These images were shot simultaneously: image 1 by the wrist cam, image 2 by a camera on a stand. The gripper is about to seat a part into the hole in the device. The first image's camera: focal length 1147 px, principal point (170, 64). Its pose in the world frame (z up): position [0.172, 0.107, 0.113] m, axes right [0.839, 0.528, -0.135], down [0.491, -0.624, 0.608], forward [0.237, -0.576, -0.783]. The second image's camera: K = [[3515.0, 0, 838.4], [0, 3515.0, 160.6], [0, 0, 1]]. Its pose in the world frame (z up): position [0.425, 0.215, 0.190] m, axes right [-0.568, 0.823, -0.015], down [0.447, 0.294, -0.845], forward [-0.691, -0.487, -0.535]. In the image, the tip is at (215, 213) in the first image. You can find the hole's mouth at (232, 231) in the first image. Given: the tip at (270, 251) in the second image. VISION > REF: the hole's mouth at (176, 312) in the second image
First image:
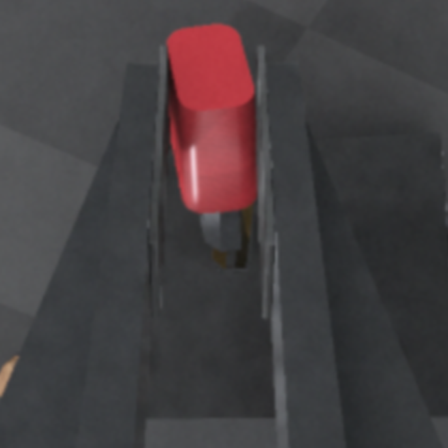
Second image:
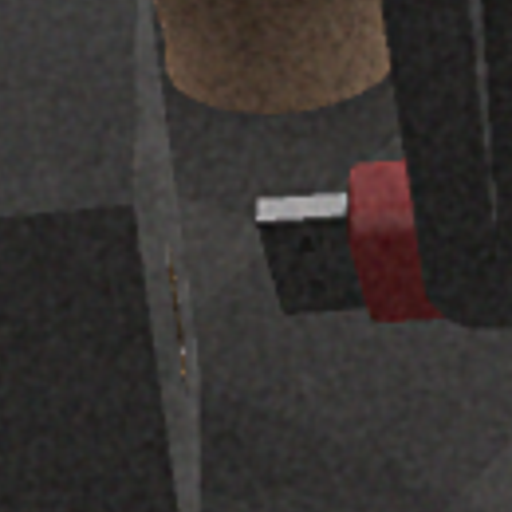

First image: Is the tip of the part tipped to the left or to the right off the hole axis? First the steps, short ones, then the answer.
Tip at (215, 213)
20 mm back along its center line: (211, 108)
If it were straight, that would be at (188, 101)
The difference has a component of 21.0 px to the right
At about 7.86 px/mm, that's 21.0 / 7.86 = 2.7 mm
Its tail end leans asin(2.7 / 20) = 8° that way, so its tip points to the left
Answer: Left
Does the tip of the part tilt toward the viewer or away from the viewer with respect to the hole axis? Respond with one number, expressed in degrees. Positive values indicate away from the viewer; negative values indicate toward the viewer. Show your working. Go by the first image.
Tip at (215, 213)
20 mm back along its center line: (211, 108)
If it were straight, that would be at (188, 101)
The difference has a component of 10.4 px toward the viewer
At about 4.81 px/mm, that's 10.4 / 4.81 = 2.2 mm
Its tail end leans asin(2.2 / 20) = 6° that way, so its tip points away from the viewer
Answer: 6
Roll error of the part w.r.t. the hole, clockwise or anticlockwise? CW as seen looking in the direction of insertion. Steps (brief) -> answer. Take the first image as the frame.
Across its tip, its midline runs from (199, 215) to (231, 211)
Matched to the hole, that would run from (199, 212) to (231, 214)
So it's rolled about 15° anticlockwise
Answer: Anticlockwise
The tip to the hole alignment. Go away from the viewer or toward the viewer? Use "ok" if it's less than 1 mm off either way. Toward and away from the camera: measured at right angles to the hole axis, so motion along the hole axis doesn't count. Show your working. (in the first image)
The first image: tip at (215, 213), hole at (232, 231)
The second image: tip at (270, 251), hole at (176, 312)
Let g be the gap along the axis, d the offset away from the first image's camera, and s the offset to the right in the first image
s ≈ -1.8 mm
In the first image it looks 3.0 mm out along the axis: 0.72 g + 0.7 d + 0.01 s = 3.0
In the second image it looks 9.4 mm out along the axis: 1.0 g + 0.05 d - 0.04 s = 9.4
Solving: g = 9.6 mm, d = -5.6 mm
Answer: Away
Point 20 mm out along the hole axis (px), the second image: (382, 291)
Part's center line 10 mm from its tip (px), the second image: (372, 244)
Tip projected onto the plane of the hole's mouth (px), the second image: (169, 261)
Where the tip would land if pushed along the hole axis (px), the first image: (227, 261)
